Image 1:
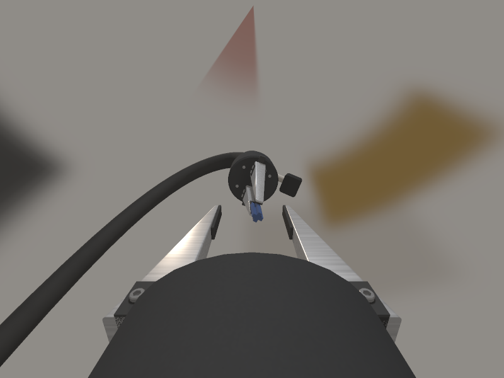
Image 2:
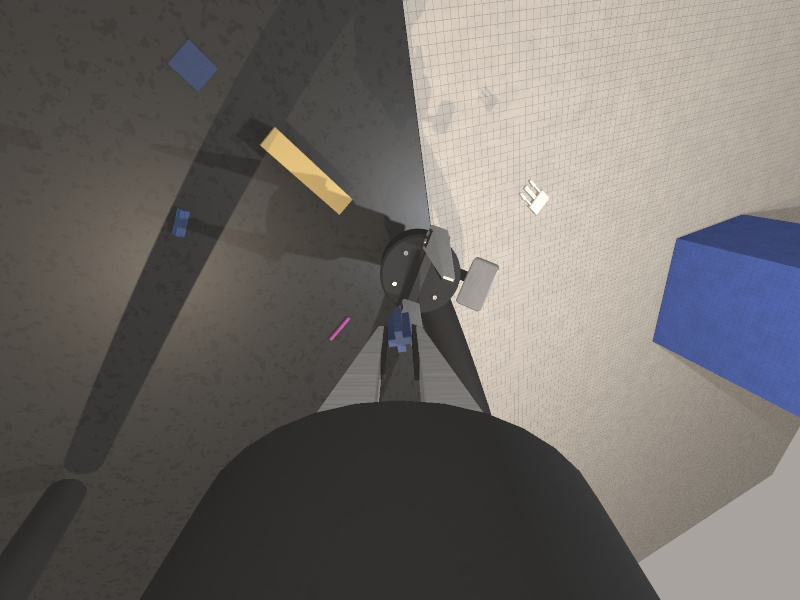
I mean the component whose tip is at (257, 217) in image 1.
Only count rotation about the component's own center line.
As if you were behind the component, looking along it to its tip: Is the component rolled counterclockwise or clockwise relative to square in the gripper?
counterclockwise
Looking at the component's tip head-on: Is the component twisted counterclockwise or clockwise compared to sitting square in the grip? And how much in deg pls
11 deg clockwise
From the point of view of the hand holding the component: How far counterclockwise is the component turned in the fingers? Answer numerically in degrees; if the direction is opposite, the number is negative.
11
